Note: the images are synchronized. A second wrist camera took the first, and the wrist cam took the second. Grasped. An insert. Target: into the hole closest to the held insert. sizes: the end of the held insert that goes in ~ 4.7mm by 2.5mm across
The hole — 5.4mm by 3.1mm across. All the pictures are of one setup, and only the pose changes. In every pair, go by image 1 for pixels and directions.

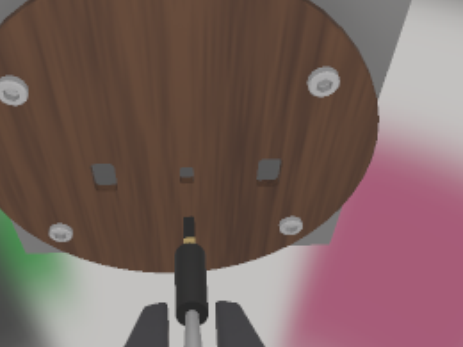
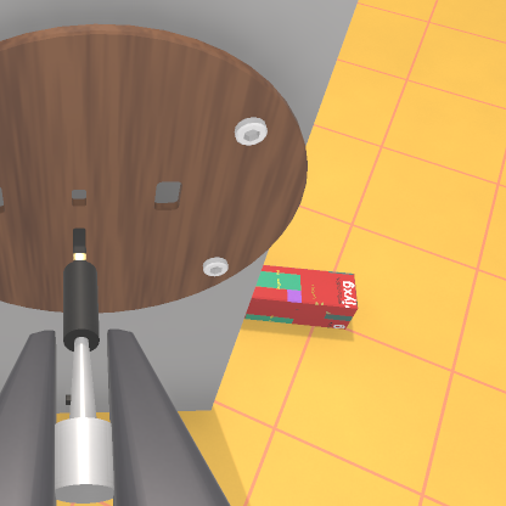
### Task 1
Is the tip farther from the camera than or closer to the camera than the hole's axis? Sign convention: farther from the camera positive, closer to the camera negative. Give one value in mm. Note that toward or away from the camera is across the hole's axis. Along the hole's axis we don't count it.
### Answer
2.6

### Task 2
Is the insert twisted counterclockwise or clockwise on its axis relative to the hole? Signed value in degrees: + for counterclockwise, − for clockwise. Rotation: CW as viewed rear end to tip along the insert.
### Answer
0

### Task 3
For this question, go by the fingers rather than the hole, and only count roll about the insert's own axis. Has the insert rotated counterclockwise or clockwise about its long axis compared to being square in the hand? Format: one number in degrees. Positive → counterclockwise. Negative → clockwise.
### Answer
0

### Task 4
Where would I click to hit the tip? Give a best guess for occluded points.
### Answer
(188, 223)

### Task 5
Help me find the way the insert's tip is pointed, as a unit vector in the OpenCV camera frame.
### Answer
[-0.03, -0.83, 0.56]

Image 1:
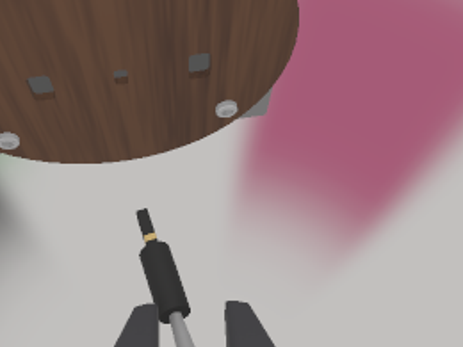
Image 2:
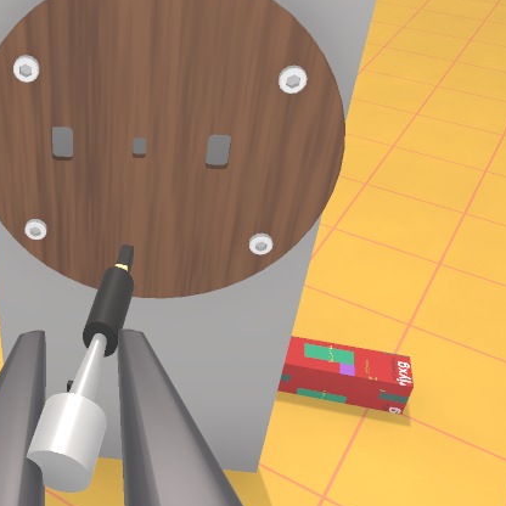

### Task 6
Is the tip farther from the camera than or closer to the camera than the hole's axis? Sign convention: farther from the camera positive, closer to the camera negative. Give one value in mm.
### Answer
-3.9

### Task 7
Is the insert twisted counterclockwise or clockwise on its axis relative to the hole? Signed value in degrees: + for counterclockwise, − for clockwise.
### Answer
-1

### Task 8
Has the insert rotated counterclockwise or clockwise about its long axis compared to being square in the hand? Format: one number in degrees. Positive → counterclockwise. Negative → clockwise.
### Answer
0

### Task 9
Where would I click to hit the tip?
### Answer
(142, 214)

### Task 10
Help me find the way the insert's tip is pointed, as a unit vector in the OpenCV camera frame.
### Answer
[-0.31, -0.89, 0.34]
